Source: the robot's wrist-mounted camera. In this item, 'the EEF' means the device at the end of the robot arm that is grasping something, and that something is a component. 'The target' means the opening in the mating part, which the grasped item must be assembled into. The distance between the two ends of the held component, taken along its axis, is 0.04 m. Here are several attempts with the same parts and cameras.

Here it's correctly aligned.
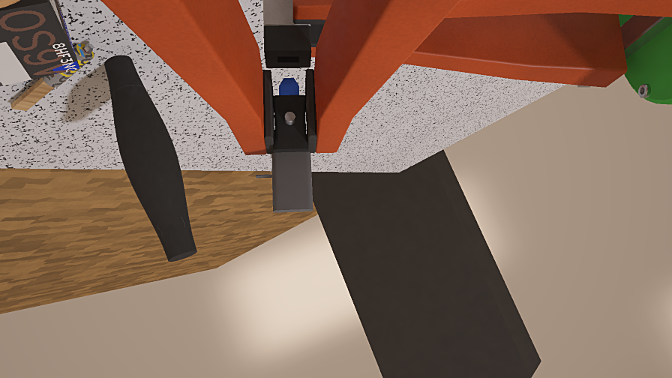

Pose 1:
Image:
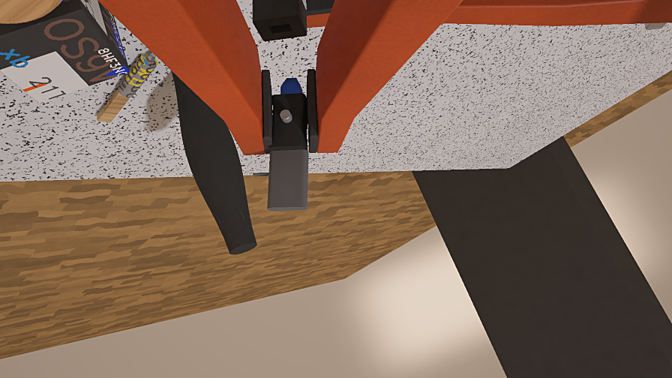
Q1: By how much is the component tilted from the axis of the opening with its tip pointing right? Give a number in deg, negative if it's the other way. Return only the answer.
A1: 3
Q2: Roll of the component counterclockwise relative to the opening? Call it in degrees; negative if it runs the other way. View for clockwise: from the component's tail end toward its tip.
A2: -2
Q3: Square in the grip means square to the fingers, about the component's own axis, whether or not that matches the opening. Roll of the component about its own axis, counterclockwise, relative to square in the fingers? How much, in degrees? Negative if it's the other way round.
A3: 12
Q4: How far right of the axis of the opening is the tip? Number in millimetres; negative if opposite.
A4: 3.0
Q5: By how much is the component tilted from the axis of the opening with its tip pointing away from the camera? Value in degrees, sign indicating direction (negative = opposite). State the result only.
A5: 1
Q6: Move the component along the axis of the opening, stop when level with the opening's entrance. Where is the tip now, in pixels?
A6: [291, 41]

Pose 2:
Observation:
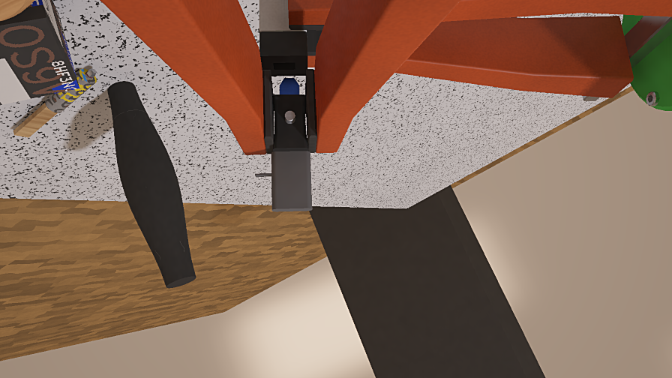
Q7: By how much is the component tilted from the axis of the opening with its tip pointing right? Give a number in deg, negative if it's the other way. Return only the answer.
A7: 0
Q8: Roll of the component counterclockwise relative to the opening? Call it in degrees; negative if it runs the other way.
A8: -1
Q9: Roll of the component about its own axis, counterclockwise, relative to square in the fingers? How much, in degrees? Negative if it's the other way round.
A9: 0
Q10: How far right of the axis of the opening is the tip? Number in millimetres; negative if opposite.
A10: 1.3
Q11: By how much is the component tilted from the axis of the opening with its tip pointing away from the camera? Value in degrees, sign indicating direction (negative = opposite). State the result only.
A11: -3
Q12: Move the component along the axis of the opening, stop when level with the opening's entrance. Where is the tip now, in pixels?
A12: [289, 70]
